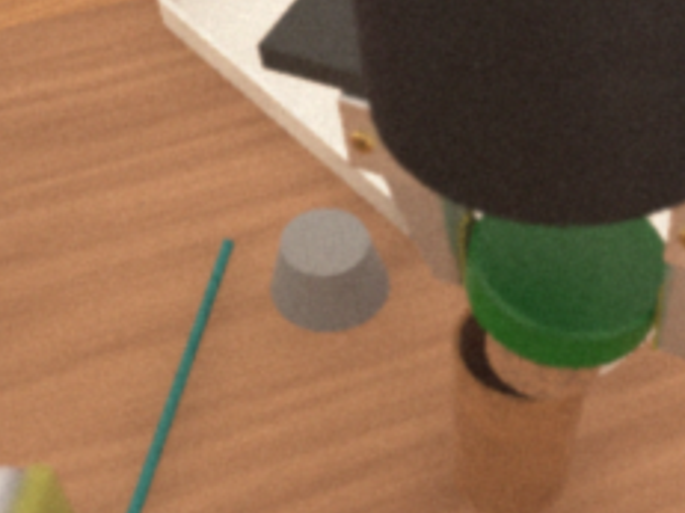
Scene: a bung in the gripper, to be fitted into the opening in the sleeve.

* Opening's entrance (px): x=522, y=343
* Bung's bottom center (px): x=544, y=348
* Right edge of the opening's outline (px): x=586, y=351
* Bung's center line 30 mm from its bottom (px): x=569, y=263
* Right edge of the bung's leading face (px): x=602, y=358
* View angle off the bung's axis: 37°
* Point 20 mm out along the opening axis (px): x=528, y=288
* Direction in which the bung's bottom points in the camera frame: [-0.12, 0.49, 0.86]
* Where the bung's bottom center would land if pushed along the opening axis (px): x=543, y=357
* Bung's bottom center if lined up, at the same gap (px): x=523, y=335
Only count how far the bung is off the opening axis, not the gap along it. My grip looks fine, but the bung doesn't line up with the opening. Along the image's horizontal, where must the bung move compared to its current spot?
To the left of it.
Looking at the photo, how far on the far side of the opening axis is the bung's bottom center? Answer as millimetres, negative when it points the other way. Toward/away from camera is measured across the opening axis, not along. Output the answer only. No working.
-3
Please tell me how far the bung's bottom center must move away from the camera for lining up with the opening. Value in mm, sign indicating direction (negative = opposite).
3
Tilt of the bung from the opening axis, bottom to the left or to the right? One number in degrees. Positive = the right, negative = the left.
-5
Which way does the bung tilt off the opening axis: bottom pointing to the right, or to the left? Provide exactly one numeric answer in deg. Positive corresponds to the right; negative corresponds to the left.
-5
